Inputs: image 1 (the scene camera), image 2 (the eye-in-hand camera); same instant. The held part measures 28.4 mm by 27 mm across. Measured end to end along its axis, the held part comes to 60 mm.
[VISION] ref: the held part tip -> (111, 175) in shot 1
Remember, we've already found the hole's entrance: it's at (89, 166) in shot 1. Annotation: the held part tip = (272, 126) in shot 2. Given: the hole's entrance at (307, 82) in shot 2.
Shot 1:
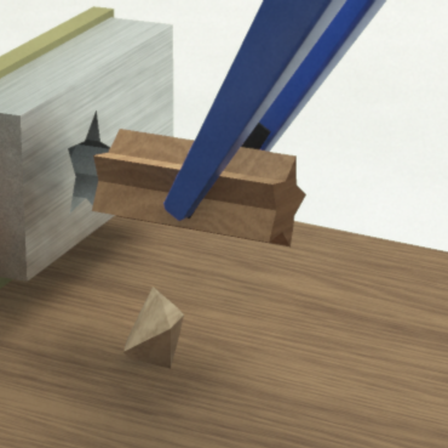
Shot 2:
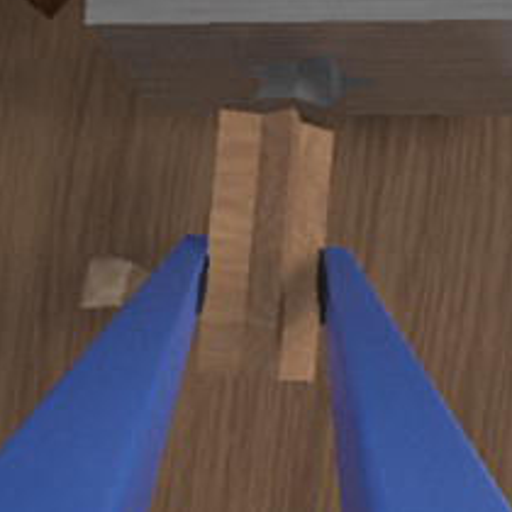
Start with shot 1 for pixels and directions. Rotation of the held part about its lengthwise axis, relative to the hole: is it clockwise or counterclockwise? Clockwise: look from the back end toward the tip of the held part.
clockwise
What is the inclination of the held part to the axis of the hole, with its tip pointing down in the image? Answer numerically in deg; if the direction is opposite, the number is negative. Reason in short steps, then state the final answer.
Tip at (111, 175)
50 mm back along its center line: (256, 199)
If it were straight, that would be at (259, 197)
The difference has a component of 2.5 px down in the image
At about 3.32 px/mm, that's 2.5 / 3.32 = 0.8 mm
Its back end leans asin(0.8 / 50) = 1° that way, so its tip points up in the image
Final answer: -1
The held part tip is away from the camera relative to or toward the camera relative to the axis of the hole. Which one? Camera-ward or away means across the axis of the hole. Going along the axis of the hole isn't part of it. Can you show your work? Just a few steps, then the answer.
Shot 1: tip at (111, 175), hole at (89, 166)
Shot 2: tip at (272, 126), hole at (307, 82)
Let g be the gap along the axis, d the offset away from shot 1's camera, and s the offset downward in shot 1
s ≈ 1.8 mm
In shot 1 it looks 7.0 mm out along the axis: 0.9 g + 0.43 d = 7.0
In shot 2 it looks -8.1 mm across the axis (right is positive): 0.94 d - 0.33 s = -8.1
Solving: g = 11.6 mm, d = -8.0 mm
Final answer: toward
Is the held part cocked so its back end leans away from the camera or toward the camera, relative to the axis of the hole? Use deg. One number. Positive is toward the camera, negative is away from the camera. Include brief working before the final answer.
If it were straight, the held part would be seen about 65° from end-on
It's seen about 63° from end-on
Its back end leans 65 - 63 = 2° toward the camera, so its tip points away from the camera
Final answer: 2
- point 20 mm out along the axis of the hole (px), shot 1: (146, 175)
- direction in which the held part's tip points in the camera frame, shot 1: [-0.89, -0.19, 0.42]
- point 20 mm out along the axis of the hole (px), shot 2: (304, 163)
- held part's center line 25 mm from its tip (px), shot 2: (263, 228)
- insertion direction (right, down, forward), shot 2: [0.03, -1.00, 0.06]
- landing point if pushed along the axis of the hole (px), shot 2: (273, 80)
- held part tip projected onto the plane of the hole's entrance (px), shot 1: (78, 170)
